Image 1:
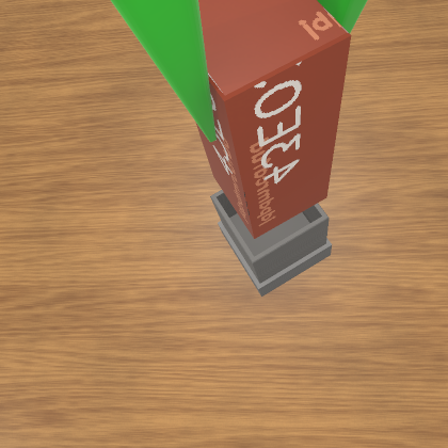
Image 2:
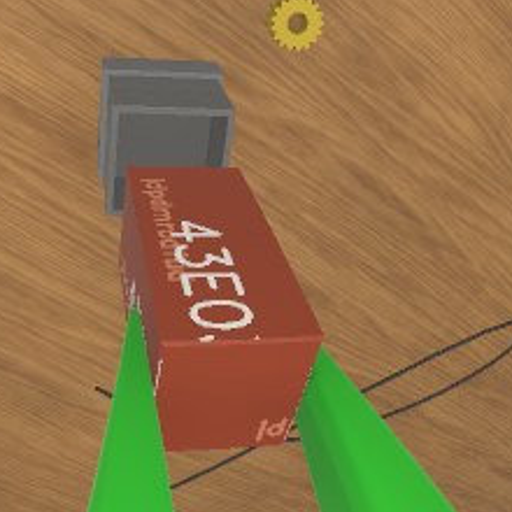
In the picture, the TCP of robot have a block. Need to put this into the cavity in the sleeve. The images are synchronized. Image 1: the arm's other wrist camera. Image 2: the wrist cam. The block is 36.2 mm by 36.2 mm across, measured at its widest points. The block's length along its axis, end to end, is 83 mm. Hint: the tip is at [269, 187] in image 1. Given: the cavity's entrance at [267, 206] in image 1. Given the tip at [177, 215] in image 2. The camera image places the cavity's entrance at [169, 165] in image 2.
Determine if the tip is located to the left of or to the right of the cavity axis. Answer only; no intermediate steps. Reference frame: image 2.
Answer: Left

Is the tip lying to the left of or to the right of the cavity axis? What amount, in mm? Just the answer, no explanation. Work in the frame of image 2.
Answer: 1.6 mm left

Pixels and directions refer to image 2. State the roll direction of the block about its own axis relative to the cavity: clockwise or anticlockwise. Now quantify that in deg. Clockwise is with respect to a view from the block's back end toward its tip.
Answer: 0°

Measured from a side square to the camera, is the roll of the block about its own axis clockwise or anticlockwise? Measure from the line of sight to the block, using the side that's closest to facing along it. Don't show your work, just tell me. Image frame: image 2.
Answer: Clockwise

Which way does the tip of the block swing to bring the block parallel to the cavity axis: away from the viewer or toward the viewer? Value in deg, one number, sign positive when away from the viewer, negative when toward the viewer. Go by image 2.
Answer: 1

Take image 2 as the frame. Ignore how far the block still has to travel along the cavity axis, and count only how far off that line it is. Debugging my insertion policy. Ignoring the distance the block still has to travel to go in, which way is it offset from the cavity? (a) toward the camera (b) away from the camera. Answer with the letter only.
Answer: b

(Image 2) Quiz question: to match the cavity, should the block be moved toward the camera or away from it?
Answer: Toward it
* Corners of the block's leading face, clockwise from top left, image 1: [216, 178], [281, 142], [324, 198], [255, 237]
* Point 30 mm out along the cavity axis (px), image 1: [261, 174]
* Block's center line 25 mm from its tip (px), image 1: [265, 154]
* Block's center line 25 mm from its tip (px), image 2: [190, 258]
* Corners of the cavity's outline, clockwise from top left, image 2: [118, 112], [228, 116], [215, 213], [112, 210]
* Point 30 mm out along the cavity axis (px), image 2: [180, 206]
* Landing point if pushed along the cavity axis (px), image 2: [168, 178]
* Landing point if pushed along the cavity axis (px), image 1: [273, 214]
